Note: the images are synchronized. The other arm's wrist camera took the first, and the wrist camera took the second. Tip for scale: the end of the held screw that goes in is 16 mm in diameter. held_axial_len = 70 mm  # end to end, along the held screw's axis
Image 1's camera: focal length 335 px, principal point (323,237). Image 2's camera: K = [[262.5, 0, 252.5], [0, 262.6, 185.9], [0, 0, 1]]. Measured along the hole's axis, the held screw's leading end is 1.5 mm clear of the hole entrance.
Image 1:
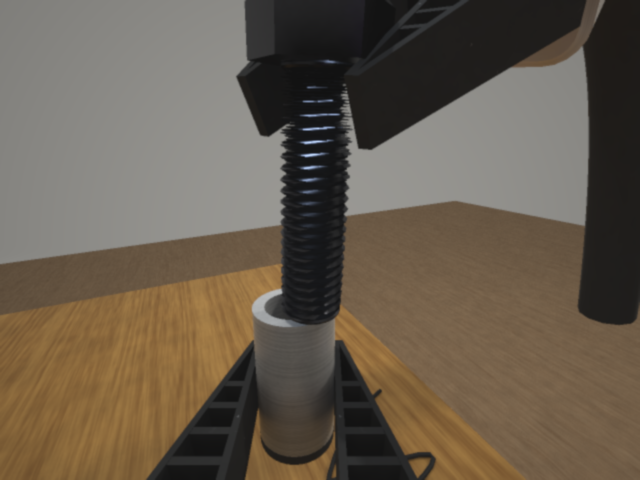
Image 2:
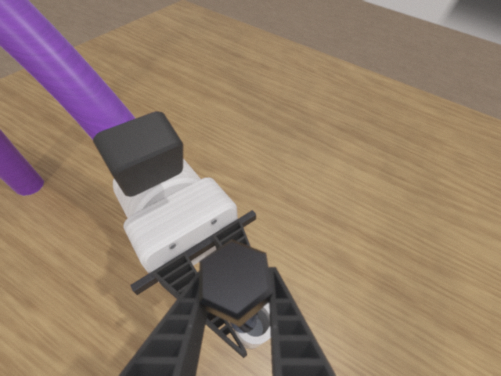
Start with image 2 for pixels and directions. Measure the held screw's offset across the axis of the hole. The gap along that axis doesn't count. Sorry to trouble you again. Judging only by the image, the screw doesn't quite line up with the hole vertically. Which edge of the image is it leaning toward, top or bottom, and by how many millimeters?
Top, 1 mm

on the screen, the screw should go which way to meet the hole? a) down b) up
a

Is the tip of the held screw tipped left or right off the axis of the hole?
right

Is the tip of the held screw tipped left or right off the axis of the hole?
right

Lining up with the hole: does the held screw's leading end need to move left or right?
right

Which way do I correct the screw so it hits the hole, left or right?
right

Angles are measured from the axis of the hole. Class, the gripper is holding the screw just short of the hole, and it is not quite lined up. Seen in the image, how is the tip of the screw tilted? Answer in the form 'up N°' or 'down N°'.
down 3°

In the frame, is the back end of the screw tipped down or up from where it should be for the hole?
up
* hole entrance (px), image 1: (293,304)
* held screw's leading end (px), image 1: (311,308)
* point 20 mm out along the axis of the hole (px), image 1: (292,236)
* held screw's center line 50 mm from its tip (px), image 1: (317,107)
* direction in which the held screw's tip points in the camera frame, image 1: [-0.04, 0.93, 0.38]
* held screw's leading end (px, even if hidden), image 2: (243,317)
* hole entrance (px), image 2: (255,320)
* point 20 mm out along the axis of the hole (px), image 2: (258,314)
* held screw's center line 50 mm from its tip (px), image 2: (237,291)
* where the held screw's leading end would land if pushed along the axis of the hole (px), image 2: (243,318)
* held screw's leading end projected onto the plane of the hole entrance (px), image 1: (311,313)

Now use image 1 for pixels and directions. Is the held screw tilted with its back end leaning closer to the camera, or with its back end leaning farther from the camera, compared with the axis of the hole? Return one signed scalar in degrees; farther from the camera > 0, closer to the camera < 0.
-6

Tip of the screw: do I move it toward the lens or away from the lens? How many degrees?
Toward the lens, 6°

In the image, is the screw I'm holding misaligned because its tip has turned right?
No

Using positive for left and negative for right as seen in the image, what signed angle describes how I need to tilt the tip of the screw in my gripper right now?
-2°
